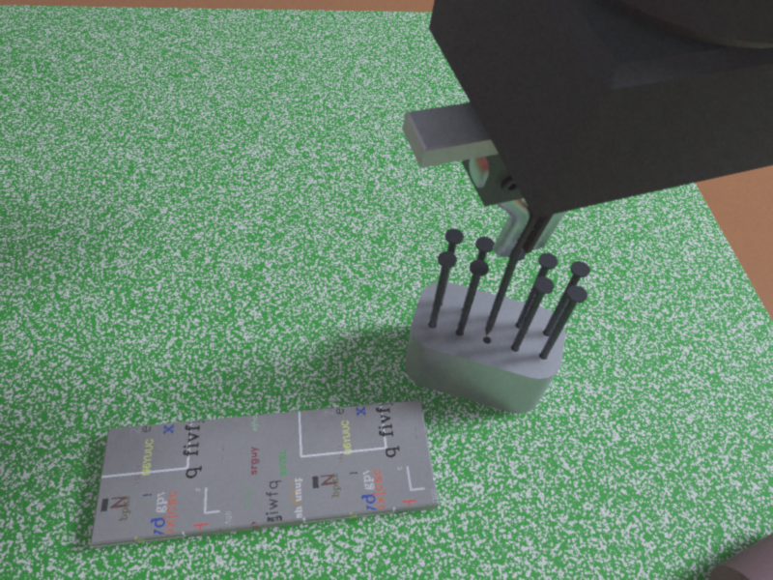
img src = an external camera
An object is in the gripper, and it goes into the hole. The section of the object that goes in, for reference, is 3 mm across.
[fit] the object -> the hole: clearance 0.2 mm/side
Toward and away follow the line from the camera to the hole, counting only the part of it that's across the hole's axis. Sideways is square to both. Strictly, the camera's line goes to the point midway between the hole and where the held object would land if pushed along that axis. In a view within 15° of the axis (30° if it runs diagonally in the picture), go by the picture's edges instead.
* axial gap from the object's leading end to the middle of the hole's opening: 1.6 mm
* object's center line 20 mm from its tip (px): (497, 303)
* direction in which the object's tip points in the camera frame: [-0.07, 0.62, 0.78]
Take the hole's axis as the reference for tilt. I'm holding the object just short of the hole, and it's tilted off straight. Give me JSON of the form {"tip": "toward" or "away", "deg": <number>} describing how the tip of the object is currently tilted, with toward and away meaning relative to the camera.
{"tip": "toward", "deg": 2}
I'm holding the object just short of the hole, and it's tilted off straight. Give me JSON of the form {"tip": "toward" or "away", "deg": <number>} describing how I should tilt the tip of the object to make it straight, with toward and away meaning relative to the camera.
{"tip": "away", "deg": 2}
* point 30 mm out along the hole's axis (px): (504, 294)
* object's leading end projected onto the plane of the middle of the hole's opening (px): (485, 337)
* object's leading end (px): (486, 335)
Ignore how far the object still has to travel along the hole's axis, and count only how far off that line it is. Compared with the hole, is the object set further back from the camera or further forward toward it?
Further back
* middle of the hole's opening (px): (487, 340)
